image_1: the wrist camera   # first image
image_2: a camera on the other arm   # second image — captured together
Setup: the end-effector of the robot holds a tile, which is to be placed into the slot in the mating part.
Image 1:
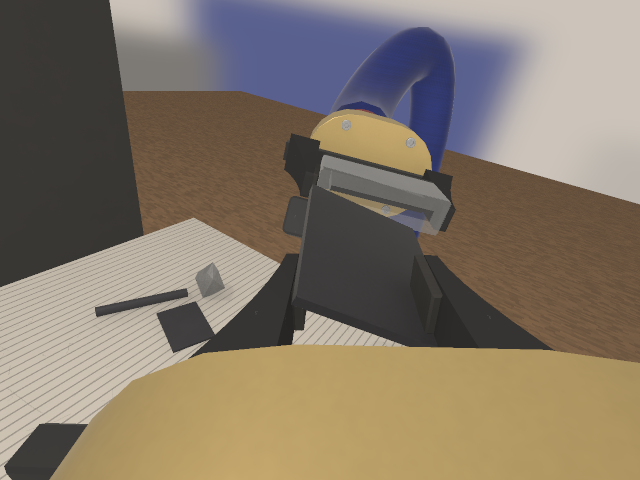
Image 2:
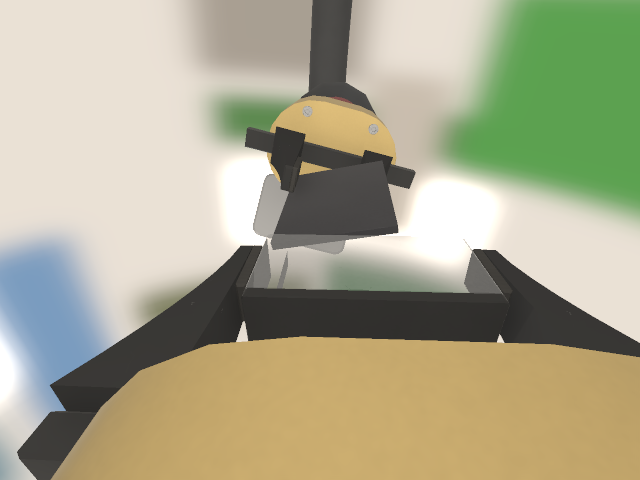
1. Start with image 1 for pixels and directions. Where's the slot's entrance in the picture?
(381, 203)
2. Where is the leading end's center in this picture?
(362, 210)
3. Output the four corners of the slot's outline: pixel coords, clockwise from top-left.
(331, 185), (434, 211), (429, 221), (328, 196)
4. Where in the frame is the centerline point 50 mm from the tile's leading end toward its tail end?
(379, 316)
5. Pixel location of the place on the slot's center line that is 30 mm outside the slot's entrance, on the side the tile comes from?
(394, 240)
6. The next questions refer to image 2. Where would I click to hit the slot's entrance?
(363, 259)
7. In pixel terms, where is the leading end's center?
(332, 238)
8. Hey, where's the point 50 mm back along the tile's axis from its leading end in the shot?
(337, 175)
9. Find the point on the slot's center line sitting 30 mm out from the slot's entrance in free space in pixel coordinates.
(357, 214)
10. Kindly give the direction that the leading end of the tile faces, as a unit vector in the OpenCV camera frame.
[-0.07, 0.56, -0.83]
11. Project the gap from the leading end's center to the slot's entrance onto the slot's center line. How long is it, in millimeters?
12 mm
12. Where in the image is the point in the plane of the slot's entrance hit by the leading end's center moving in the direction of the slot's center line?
(331, 259)
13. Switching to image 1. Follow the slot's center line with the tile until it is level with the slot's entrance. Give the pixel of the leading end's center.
(360, 198)
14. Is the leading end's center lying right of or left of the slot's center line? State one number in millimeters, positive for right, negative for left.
-7
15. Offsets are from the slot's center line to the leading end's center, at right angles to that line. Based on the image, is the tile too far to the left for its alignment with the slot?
Yes
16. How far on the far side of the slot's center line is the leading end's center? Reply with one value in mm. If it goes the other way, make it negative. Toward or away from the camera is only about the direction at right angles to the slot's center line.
-5
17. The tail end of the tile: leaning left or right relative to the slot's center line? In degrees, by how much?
Left, 1°
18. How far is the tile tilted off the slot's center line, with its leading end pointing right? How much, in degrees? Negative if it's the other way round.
1
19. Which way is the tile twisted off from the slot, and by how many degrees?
Clockwise, 11°
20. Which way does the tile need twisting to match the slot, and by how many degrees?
Counterclockwise, 11°
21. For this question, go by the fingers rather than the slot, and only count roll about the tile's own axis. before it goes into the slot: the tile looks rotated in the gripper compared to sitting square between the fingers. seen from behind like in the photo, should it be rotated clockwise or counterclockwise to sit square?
counterclockwise
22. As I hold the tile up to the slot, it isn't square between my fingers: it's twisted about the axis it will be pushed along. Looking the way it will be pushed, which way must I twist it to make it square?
Counterclockwise
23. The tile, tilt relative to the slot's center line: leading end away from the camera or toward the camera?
Toward
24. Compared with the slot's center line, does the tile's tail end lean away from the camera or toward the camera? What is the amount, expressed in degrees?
Away, 5°
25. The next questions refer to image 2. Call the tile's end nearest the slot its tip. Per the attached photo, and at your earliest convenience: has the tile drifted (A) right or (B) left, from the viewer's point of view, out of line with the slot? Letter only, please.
B
